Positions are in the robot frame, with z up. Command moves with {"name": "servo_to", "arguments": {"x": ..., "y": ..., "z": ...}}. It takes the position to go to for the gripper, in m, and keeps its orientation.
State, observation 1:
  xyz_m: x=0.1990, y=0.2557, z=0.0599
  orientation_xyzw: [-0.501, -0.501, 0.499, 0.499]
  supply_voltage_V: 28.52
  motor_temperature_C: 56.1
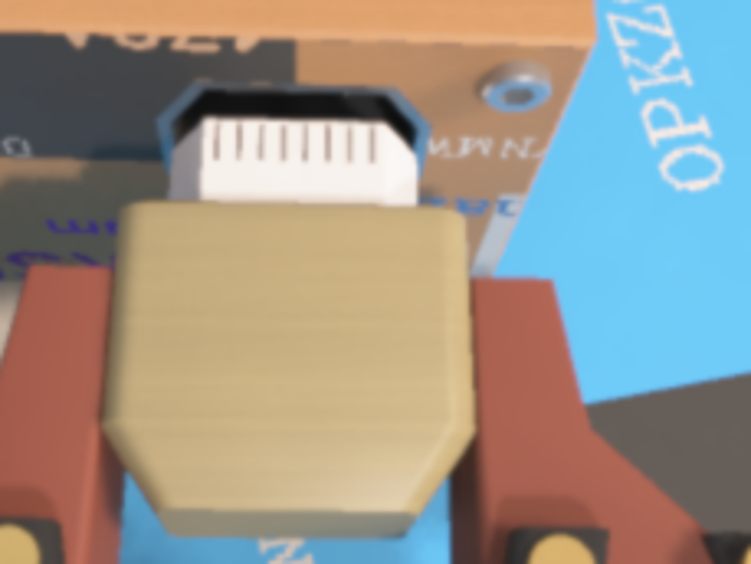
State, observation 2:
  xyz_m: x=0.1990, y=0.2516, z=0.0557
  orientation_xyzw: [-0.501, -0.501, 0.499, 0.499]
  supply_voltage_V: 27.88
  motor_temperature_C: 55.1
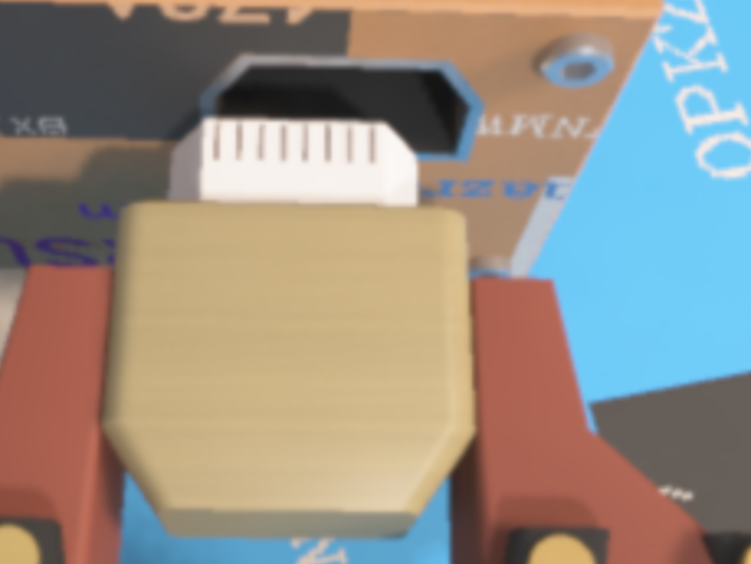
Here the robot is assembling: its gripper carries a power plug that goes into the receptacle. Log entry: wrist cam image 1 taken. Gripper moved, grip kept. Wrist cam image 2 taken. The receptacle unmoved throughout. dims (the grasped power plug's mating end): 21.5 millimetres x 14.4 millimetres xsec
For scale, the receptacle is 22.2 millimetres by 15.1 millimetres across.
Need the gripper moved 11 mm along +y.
{"name": "servo_to", "arguments": {"x": 0.1990, "y": 0.2626, "z": 0.0557}}
